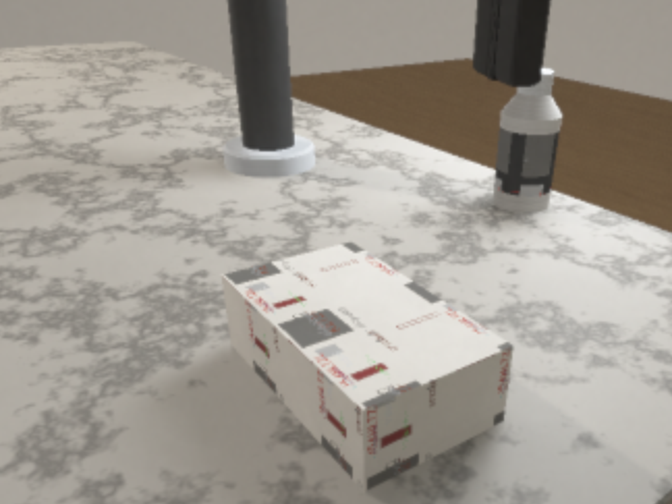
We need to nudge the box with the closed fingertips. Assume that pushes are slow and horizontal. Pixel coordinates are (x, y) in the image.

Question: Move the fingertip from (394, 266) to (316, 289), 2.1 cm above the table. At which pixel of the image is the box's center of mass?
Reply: (356, 345)

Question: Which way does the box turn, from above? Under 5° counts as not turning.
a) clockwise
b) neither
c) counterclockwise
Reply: c
